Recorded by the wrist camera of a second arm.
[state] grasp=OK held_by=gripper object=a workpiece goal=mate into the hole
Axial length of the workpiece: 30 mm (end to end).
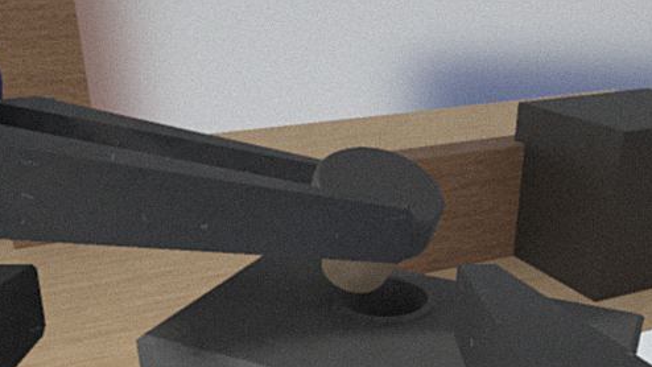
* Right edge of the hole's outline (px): [427, 297]

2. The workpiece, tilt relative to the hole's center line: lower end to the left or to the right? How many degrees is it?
Left, 14 deg

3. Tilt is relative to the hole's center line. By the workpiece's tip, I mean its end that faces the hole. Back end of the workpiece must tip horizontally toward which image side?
Left

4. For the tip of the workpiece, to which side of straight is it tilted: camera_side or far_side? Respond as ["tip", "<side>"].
["tip", "far_side"]

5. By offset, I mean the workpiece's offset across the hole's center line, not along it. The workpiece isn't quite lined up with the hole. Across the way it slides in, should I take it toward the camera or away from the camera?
toward

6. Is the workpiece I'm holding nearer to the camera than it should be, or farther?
It's farther than it should be.
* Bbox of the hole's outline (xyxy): [340, 278, 427, 316]
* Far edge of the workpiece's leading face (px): [357, 247]
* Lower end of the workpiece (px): [353, 268]
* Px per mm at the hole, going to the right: 3.6
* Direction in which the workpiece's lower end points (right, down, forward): [-0.21, 0.65, 0.73]
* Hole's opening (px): [383, 296]
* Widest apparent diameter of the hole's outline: 88 px
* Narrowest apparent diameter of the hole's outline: 38 px
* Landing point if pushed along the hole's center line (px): [353, 293]
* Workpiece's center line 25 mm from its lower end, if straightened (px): [353, 181]
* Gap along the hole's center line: 7.6 mm
